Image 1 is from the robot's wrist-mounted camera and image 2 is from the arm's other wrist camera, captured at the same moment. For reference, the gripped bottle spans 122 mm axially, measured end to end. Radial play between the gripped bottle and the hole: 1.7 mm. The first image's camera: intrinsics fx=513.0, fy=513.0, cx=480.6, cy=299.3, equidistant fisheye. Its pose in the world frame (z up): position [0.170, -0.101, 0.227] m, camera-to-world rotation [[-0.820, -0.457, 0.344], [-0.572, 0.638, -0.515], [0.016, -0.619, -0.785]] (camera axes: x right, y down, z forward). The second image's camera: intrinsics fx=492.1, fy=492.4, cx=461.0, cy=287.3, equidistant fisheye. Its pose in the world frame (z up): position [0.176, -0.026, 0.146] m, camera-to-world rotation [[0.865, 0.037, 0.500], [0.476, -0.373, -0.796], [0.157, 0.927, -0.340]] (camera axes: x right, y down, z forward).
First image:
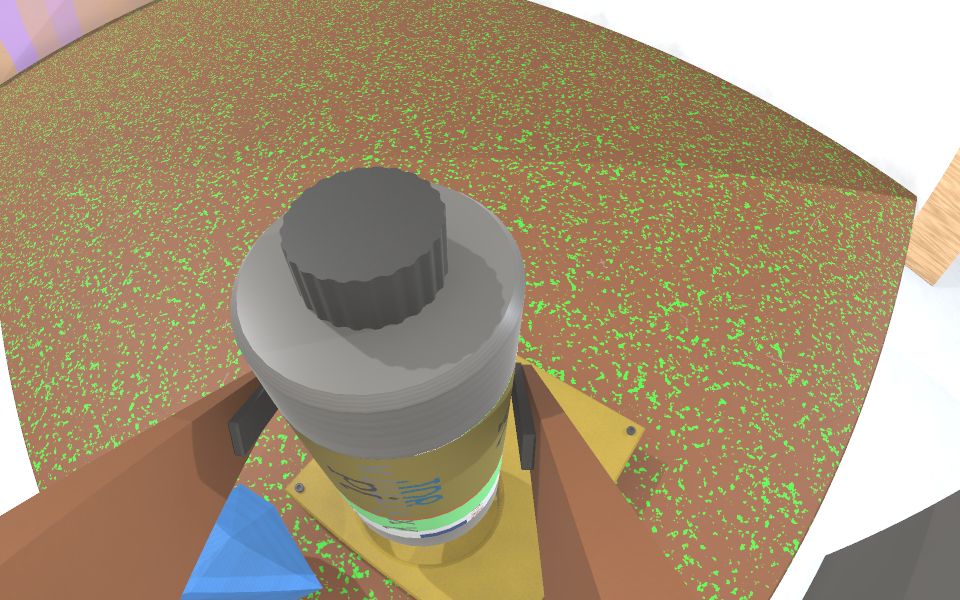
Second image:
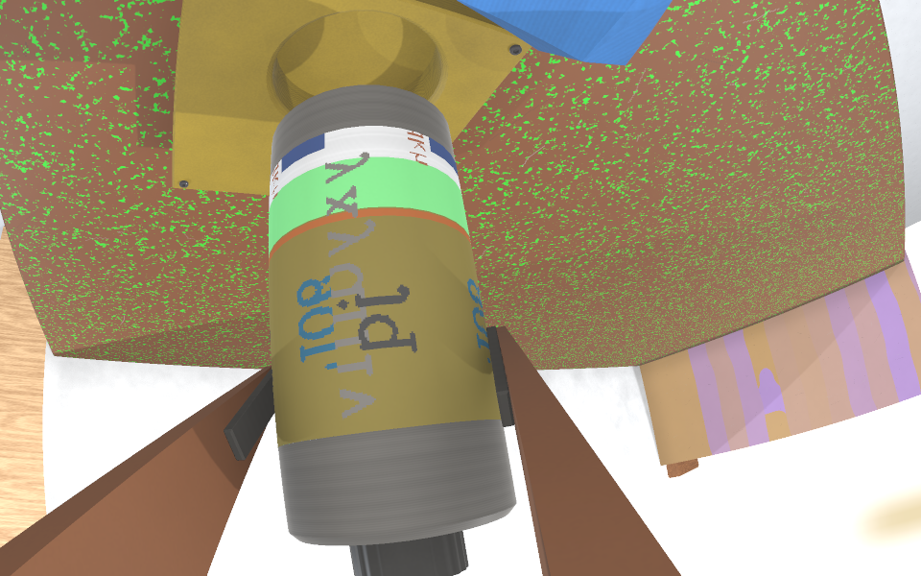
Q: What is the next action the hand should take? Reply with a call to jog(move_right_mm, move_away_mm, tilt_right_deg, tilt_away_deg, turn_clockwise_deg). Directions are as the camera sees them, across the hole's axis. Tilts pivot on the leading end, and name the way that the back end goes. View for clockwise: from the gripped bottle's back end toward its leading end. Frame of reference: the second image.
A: jog(0.0, 0.0, 0, 0, 0)
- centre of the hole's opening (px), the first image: (427, 494)
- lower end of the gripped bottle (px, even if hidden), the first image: (421, 473)
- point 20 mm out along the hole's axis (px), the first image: (423, 479)
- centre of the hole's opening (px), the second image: (357, 81)
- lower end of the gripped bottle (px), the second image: (361, 142)
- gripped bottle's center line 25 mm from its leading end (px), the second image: (366, 211)
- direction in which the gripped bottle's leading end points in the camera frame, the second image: [-0.16, -0.93, 0.34]
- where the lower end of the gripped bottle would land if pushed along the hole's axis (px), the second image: (357, 81)
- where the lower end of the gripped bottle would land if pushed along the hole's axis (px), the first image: (427, 494)
